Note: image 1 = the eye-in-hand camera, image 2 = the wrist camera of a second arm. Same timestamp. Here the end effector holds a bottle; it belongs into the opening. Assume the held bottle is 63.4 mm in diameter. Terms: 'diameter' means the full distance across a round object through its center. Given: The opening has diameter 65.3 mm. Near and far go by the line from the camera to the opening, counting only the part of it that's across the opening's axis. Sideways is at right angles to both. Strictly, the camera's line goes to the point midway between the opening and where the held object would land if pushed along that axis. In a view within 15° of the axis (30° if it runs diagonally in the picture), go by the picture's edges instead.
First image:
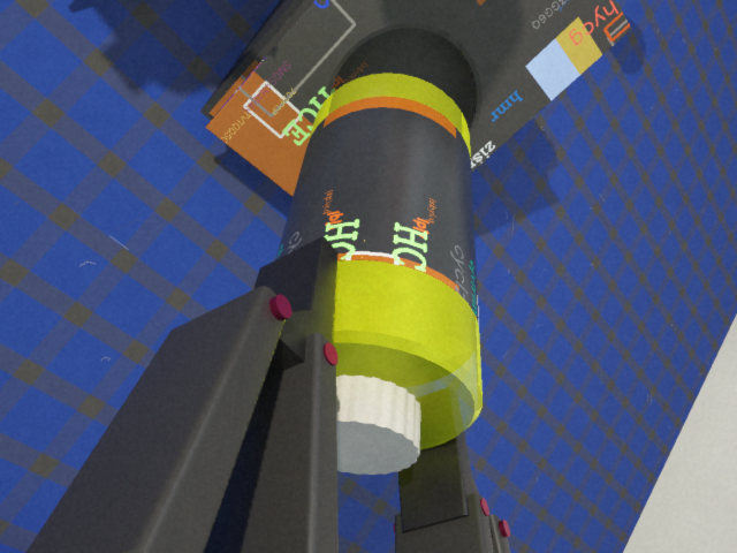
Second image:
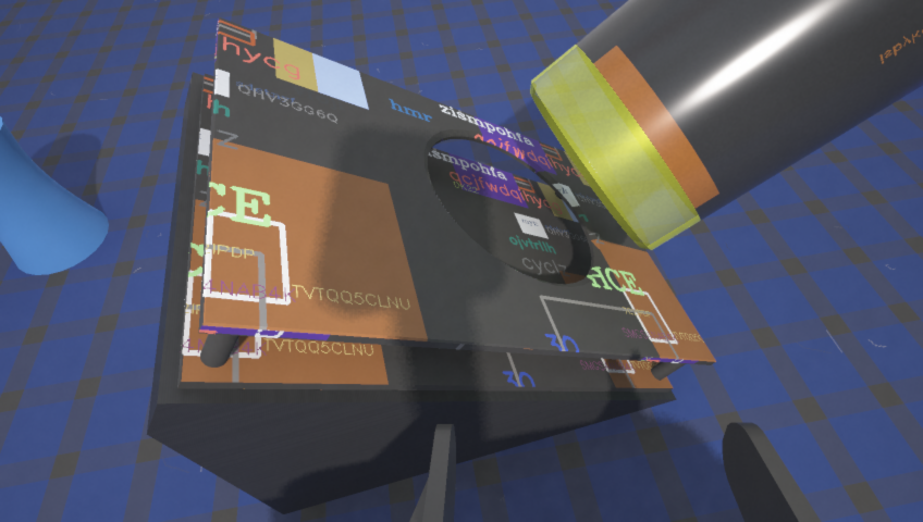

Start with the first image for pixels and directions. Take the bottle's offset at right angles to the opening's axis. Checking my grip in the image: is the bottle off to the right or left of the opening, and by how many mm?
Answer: Left, 12 mm
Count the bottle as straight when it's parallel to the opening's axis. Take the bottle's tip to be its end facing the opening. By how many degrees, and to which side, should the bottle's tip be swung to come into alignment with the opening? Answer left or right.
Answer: 19 degrees, left
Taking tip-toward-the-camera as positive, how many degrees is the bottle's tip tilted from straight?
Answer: 5 degrees
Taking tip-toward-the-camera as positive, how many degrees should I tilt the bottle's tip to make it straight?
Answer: -5 degrees
